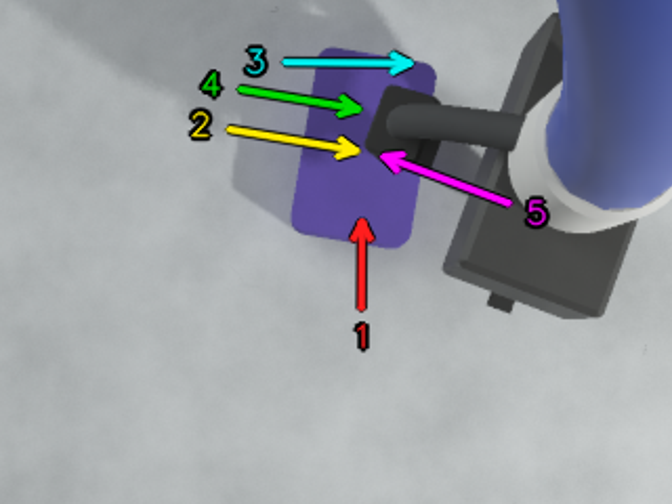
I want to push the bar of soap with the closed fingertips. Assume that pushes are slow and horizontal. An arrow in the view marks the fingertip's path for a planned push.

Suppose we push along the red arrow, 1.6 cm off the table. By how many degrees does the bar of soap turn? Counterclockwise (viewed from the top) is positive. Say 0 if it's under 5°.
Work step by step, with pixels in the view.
The push goes from (361, 307) to (362, 222).
In the view, it goes mostly up.
The center of mass is at (362, 149).
The push's line passes through the center of mass.
Pushing up, through the center of mass, slides it with almost no turn.
Answer: 0
